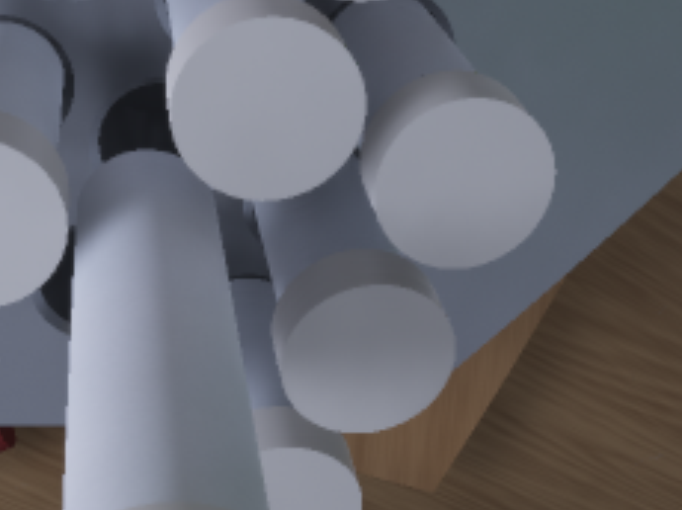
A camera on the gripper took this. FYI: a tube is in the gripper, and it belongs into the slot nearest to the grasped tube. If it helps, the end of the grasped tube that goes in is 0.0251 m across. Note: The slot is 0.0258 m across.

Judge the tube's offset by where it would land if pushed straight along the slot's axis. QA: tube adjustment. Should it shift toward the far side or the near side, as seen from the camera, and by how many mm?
Far side, 2 mm

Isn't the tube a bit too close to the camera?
Yes

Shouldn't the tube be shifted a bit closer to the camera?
No

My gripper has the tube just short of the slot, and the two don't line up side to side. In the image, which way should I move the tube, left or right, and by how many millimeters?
Right, 4 mm
